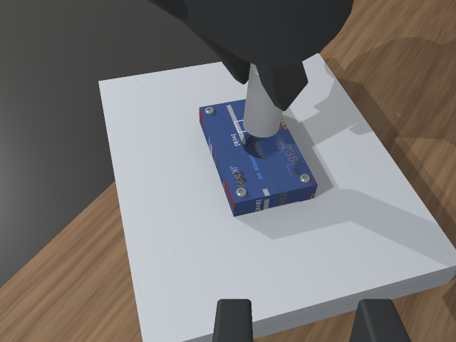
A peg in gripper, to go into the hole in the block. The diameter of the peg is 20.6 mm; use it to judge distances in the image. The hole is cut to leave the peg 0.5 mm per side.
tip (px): [260, 127]
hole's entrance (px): [263, 143]
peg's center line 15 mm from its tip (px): [264, 107]
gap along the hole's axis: 16.0 mm
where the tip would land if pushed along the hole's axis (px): [258, 146]
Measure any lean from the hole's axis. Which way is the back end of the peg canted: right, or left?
It's canted right.
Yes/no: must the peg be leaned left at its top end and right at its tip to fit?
yes
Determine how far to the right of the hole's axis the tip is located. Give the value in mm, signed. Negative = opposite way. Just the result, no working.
-2.6
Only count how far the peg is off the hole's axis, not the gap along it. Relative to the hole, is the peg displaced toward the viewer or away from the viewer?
Toward the viewer
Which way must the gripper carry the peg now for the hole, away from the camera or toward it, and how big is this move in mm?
Away from the camera, 3.1 mm.
